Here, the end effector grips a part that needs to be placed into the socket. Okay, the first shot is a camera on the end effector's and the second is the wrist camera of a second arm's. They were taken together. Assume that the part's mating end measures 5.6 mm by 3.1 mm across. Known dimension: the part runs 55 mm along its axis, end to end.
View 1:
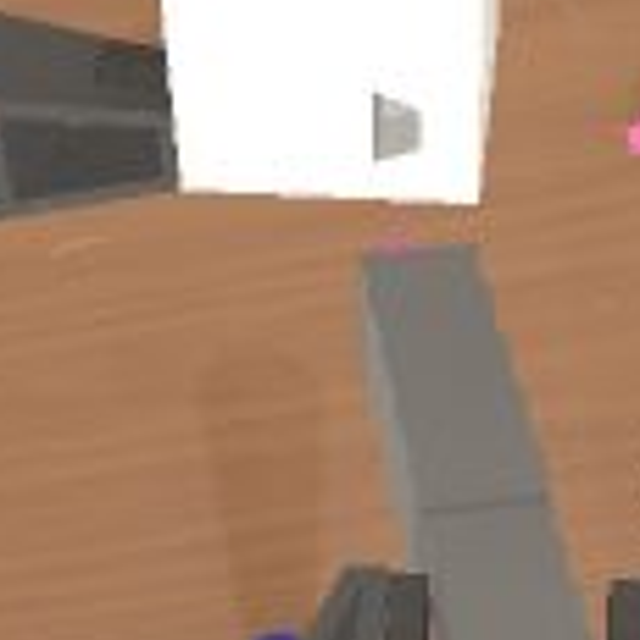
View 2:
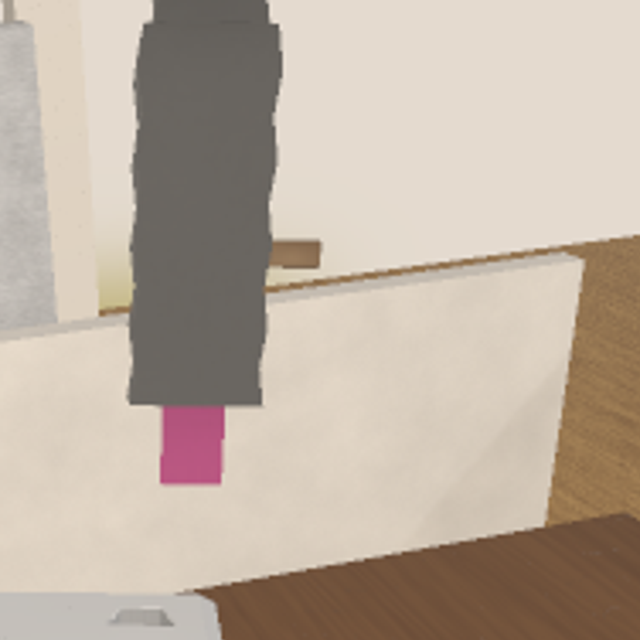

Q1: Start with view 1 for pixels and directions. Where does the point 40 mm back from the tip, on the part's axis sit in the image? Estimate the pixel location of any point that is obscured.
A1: [498, 609]

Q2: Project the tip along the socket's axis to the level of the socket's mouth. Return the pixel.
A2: [417, 173]

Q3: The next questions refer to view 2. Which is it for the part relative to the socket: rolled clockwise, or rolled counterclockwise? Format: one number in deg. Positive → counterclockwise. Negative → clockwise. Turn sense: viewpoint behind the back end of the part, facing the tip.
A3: 0

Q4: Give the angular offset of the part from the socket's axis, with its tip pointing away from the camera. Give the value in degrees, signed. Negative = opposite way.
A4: -14

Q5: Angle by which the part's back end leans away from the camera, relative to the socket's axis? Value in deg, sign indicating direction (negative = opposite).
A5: 14

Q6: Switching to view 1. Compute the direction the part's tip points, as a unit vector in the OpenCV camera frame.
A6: [-0.20, -0.70, 0.68]

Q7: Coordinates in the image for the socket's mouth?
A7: [396, 129]

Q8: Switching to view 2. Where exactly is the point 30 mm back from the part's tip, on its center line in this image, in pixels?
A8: [203, 108]

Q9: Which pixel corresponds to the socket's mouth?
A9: [141, 615]

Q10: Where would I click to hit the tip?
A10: [189, 482]

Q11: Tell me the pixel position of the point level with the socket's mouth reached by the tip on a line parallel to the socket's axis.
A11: [181, 608]

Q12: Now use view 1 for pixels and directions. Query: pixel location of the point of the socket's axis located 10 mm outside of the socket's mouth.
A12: [384, 197]

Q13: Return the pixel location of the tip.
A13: [403, 261]

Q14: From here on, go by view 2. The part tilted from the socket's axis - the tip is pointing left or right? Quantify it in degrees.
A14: right, 1 degree

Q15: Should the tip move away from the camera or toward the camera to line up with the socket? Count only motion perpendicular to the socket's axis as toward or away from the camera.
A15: toward

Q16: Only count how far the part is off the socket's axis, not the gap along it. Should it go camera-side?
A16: Yes.

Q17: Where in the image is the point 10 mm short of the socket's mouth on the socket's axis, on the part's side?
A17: [146, 516]
